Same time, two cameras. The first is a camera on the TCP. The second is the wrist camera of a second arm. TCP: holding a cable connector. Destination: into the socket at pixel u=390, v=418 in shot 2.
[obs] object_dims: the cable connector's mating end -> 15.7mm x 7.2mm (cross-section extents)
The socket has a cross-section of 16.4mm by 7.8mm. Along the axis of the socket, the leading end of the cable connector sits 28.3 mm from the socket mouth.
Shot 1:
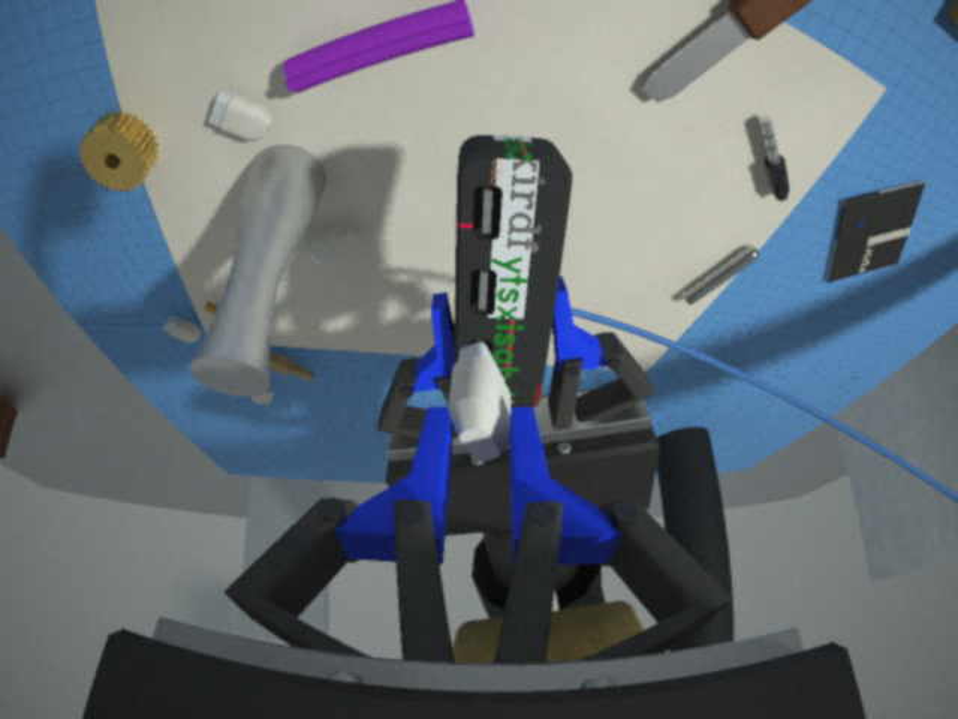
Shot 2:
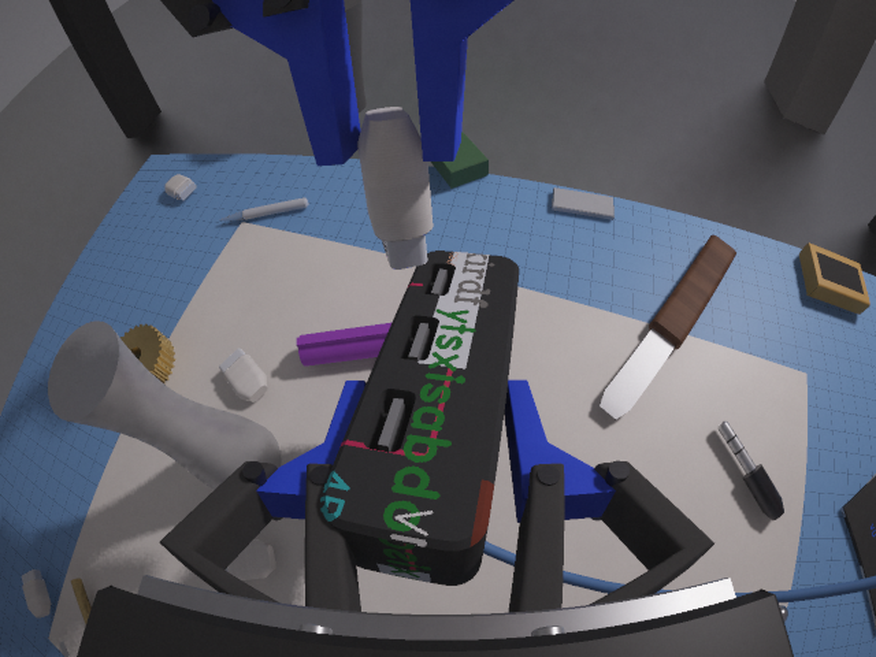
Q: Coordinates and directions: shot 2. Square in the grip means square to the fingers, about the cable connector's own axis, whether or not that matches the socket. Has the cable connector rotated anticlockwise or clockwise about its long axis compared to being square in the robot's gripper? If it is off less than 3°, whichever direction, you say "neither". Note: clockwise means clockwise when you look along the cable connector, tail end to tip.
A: anticlockwise
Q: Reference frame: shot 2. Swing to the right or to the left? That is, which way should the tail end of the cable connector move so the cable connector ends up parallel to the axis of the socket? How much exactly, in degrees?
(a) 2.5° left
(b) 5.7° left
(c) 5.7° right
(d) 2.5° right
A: d
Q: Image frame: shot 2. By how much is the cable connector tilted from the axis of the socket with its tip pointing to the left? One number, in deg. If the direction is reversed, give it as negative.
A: -2.5
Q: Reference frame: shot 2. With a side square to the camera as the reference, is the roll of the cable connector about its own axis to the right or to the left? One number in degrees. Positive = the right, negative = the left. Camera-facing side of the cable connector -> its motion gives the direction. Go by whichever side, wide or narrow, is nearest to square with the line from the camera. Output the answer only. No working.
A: +7.3
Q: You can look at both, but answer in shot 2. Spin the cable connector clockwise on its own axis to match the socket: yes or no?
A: yes
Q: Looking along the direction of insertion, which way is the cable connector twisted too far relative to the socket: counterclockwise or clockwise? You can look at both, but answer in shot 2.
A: counterclockwise
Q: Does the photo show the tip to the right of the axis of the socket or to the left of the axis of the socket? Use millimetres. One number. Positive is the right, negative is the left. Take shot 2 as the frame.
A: +6.3
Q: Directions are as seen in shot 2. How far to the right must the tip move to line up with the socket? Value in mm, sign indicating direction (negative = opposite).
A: -6.3
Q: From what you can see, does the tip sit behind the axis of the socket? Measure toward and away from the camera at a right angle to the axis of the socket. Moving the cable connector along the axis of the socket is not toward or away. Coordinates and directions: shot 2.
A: yes
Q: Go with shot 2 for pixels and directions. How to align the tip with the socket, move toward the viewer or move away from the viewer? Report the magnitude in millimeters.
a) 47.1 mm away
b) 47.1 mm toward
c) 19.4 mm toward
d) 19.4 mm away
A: c
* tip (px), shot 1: x=482, y=366
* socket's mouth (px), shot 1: x=479, y=359
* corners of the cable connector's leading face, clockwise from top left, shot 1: x=457, y=348, x=483, y=340, x=506, y=383, x=482, y=391
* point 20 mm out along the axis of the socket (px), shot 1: x=481, y=401
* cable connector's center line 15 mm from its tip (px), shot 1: x=481, y=406
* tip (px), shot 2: x=402, y=248
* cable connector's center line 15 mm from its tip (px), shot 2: x=394, y=178
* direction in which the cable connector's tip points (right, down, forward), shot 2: [0.07, 0.76, 0.64]
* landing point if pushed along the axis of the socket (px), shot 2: x=411, y=351
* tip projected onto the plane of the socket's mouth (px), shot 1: x=480, y=308
